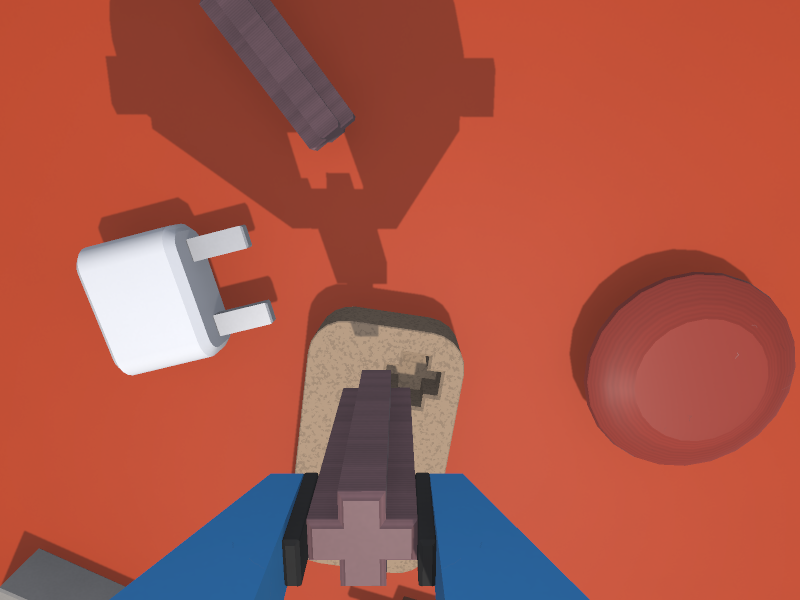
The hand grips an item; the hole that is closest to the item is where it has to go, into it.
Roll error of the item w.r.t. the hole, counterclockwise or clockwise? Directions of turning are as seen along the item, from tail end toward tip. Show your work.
Across its tip, its midline runs from [347, 399] to [406, 399]
Matched to the hole, that would run from [348, 395] to [405, 403]
So it's rolled about 8° counterclockwise
So: Counterclockwise
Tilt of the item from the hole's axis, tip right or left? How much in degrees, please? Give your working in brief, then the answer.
Tip at [377, 399]
30 mm back along its center line: [368, 479]
If it were straight, that would be at [365, 481]
The difference has a component of 3.4 px right
At about 6.26 px/mm, that's 3.4 / 6.26 = 0.5 mm
Its tail end leans asin(0.5 / 30) = 1° that way, so its tip points left
So: 1° left
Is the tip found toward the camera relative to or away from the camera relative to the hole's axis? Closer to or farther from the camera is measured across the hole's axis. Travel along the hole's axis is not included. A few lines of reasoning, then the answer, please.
Tip at [377, 399], hole at [412, 381]
Gap along the axis ≈ 27.7 mm
Pushed straight in, it lands at [383, 355]
Its miss has a component of 24.0 px toward the camera
Scale that way ≈ 3.37 px/mm
Offset = 24.0 / 3.37 = 7.1 mm
So: Toward
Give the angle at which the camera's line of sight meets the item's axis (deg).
25
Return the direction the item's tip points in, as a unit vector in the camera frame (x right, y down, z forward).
[0.00, -0.22, 0.97]
